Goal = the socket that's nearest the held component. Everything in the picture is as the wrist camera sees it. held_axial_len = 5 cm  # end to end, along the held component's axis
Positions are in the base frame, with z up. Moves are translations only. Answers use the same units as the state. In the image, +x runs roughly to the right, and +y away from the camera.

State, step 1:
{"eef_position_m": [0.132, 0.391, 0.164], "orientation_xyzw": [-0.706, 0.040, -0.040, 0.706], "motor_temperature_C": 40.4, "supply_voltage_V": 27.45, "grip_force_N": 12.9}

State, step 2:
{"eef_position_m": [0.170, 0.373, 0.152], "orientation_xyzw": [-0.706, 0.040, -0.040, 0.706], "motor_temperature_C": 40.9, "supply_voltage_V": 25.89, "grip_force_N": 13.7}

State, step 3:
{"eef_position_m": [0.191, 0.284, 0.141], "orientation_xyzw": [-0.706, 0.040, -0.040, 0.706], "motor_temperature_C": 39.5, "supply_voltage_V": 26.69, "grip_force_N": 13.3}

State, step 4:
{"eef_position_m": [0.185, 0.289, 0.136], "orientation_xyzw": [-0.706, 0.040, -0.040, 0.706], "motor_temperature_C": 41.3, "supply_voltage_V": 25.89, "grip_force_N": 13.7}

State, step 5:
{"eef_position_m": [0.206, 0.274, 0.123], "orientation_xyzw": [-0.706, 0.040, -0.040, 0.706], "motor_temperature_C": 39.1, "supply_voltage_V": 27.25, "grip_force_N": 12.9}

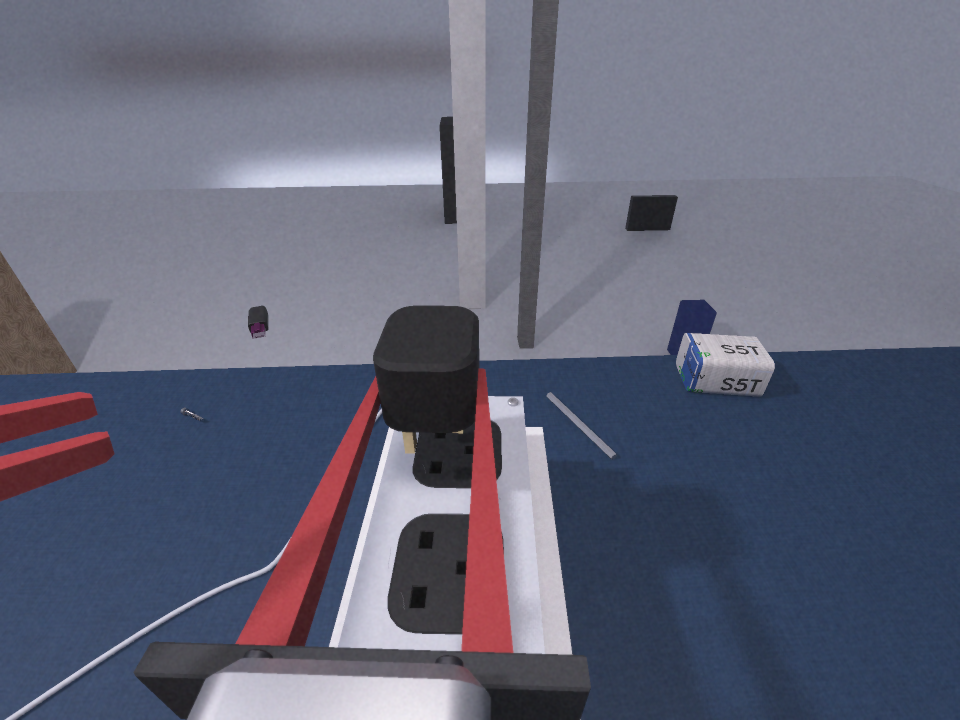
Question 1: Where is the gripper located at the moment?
[0.206, 0.274, 0.123]
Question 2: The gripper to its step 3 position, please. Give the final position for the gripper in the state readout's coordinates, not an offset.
[0.191, 0.284, 0.141]
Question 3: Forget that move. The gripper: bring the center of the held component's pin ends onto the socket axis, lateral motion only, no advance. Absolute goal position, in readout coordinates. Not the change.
[0.215, 0.280, 0.123]
